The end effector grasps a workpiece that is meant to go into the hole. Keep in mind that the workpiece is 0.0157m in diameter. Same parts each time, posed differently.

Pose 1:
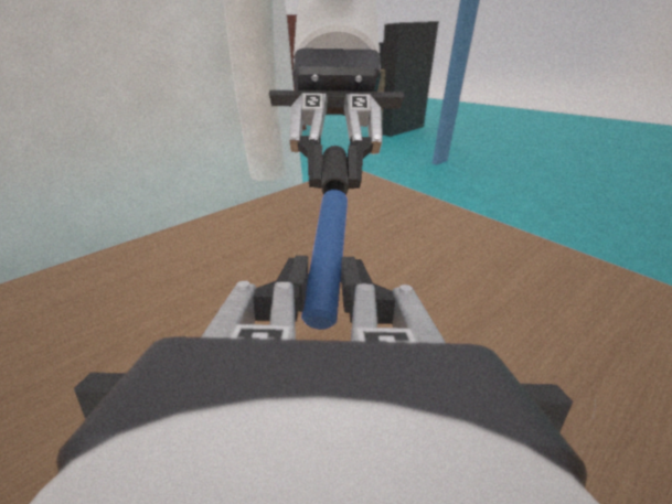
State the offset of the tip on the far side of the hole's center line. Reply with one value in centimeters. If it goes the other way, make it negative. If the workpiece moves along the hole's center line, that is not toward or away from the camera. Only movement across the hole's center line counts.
-1.51

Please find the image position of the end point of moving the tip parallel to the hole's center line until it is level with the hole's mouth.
(334, 171)

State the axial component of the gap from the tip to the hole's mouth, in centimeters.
2.98 cm

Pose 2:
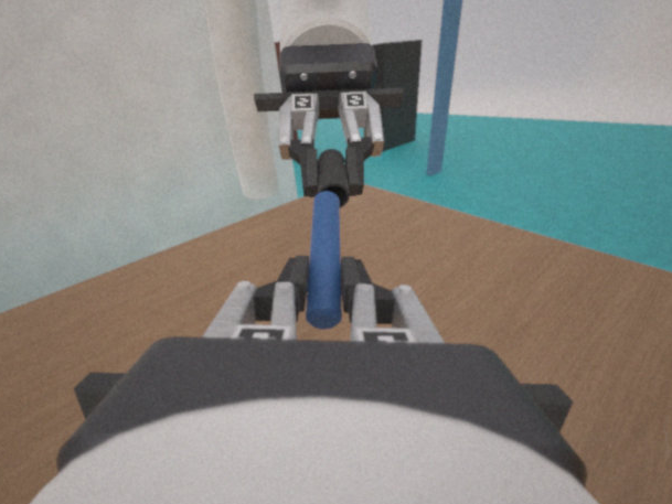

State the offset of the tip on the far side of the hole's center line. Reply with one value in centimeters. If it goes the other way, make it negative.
0.07

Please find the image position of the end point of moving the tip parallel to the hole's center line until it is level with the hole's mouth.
(326, 198)

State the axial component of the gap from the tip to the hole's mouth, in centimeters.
0.17 cm

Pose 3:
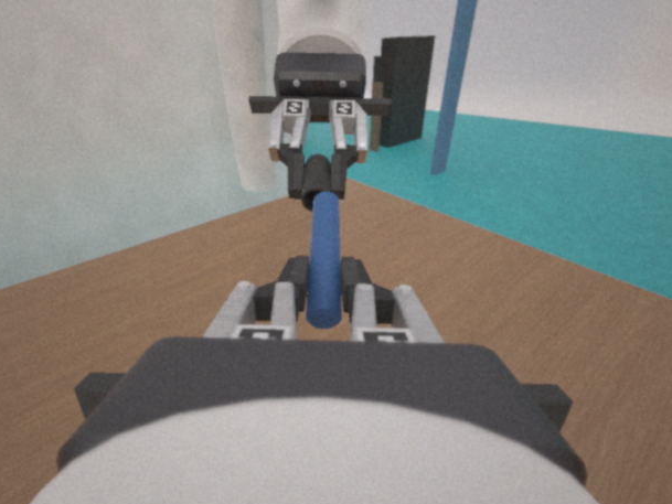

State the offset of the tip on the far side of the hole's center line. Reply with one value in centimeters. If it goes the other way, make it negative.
-0.83

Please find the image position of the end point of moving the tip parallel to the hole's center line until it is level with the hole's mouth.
(326, 190)

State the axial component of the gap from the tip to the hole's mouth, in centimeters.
1.01 cm

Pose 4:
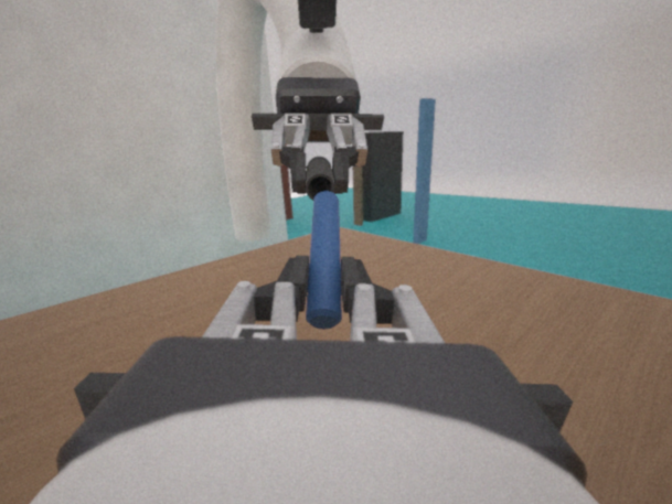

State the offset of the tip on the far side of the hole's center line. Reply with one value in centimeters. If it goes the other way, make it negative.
0.28

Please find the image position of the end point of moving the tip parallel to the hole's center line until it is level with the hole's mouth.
(325, 192)

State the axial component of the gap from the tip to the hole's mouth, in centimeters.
1.34 cm

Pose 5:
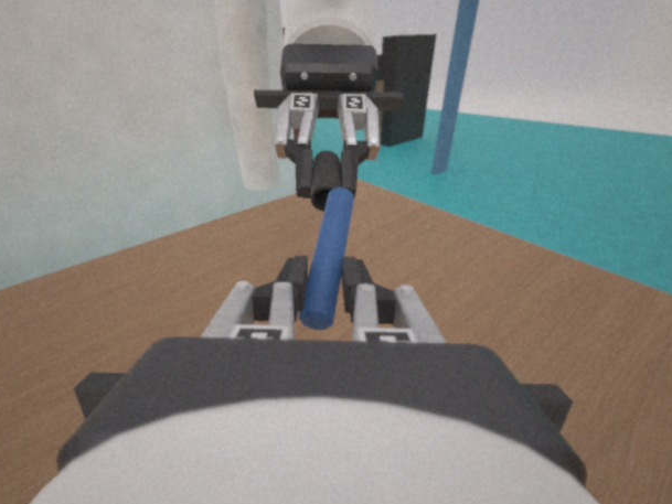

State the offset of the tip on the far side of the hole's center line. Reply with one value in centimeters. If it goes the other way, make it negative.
-0.49

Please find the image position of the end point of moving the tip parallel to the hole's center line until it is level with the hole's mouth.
(341, 192)

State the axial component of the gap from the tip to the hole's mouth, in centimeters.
0.33 cm

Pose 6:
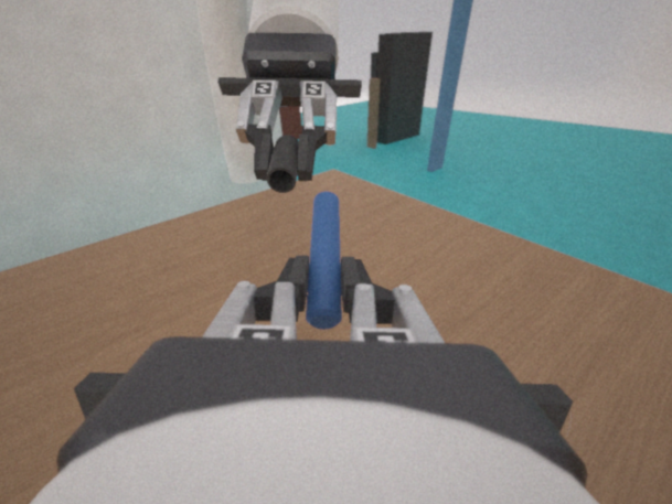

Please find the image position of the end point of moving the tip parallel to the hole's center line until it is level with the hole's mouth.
(326, 183)

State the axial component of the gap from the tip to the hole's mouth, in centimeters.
1.79 cm

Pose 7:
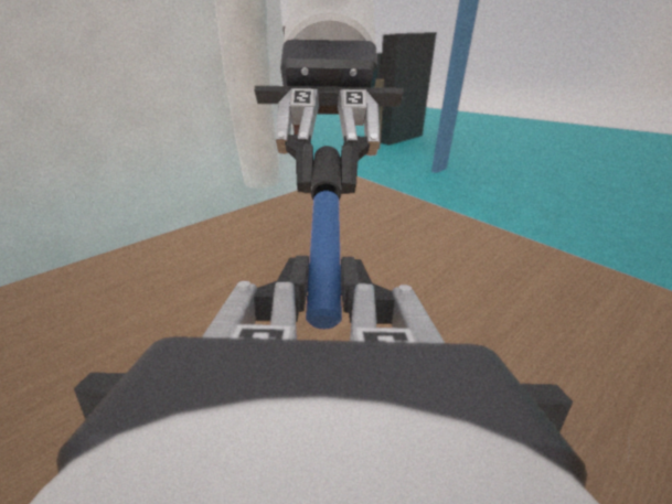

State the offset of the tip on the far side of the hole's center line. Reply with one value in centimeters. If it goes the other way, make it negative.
-0.01

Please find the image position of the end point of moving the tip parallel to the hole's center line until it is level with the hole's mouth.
(326, 194)

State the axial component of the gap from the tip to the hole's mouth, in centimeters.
0.60 cm
